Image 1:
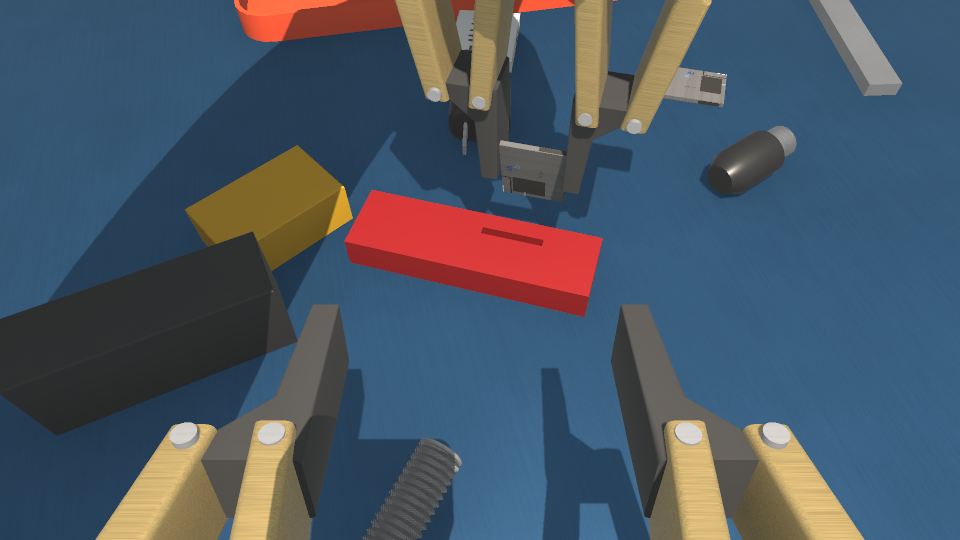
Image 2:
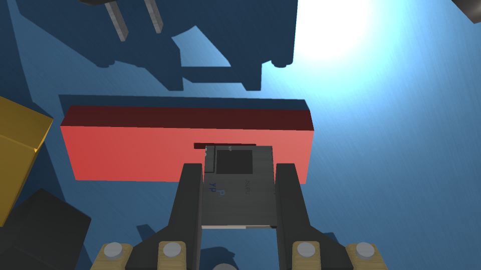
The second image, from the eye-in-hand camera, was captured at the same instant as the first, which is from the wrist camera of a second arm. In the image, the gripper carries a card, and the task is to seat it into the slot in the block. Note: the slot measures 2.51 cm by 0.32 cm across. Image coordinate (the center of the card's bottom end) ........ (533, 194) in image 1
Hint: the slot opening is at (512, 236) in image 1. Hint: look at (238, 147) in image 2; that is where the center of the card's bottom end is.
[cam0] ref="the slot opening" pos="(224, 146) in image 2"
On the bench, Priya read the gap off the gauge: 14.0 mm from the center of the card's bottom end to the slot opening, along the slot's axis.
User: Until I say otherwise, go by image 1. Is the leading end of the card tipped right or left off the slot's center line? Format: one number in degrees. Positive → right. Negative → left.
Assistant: 2
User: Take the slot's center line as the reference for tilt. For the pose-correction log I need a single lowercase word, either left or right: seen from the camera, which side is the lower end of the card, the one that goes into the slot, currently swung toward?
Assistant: right
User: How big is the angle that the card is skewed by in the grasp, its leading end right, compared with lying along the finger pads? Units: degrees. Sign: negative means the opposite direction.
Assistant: 0
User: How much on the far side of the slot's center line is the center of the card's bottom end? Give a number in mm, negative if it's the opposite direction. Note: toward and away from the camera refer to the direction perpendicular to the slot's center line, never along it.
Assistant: 10.0
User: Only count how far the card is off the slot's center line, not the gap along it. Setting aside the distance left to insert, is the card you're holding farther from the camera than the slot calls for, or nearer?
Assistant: Farther
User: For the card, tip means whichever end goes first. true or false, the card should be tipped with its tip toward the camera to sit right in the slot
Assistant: true
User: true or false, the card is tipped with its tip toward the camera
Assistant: false
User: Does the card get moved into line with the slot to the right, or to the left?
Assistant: left
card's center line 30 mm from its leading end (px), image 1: (533, 151)
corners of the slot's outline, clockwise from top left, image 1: (483, 227), (543, 240), (541, 246), (480, 232)
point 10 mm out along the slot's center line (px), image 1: (512, 220)
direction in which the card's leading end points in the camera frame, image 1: [0.08, 0.40, 0.91]
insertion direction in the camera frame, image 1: [0.02, 0.59, 0.80]
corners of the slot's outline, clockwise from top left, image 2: (193, 142), (256, 143), (255, 149), (193, 148)
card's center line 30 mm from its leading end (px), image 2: (239, 221)
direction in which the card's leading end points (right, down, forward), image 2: [0.00, -0.79, 0.62]
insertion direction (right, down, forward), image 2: [0.00, -0.63, 0.78]
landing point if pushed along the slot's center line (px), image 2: (238, 124)
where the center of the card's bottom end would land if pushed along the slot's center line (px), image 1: (532, 218)
